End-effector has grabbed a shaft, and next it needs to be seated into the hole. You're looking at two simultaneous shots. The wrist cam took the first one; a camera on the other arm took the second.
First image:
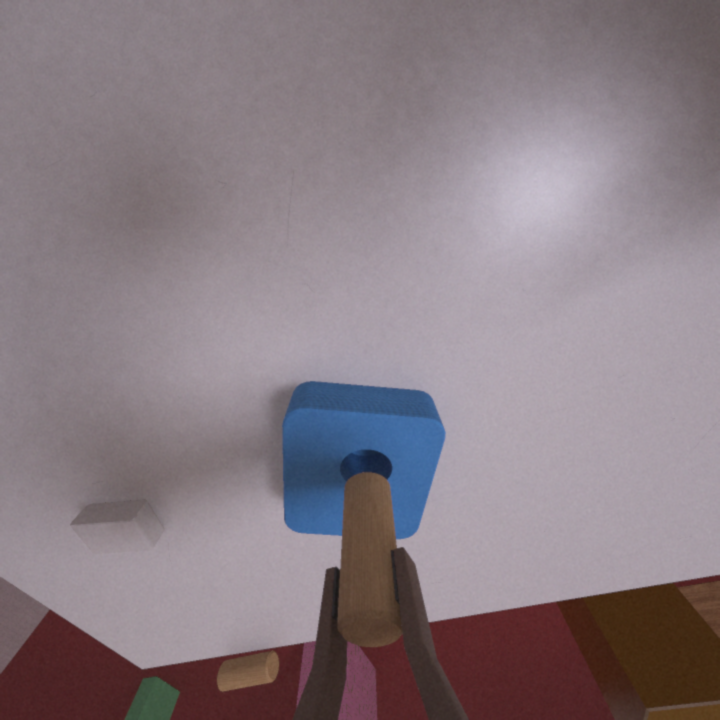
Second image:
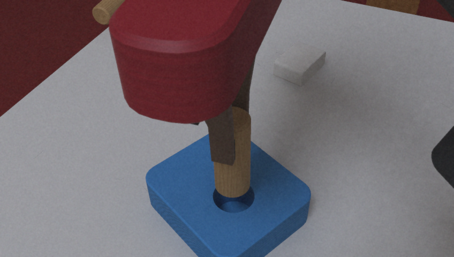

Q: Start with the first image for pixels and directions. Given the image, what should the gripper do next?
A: It's lined up and straight, so guide it straight in.
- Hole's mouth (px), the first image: (366, 469)
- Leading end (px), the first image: (367, 486)
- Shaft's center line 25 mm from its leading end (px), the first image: (368, 535)
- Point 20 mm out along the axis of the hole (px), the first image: (367, 502)
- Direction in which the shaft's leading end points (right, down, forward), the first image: [0.00, -0.46, 0.89]
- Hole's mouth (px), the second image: (233, 195)
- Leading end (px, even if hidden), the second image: (232, 185)
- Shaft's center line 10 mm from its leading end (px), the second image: (232, 174)
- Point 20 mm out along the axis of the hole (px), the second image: (233, 175)
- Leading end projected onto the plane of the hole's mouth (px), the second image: (232, 195)
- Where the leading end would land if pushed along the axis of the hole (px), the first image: (366, 470)
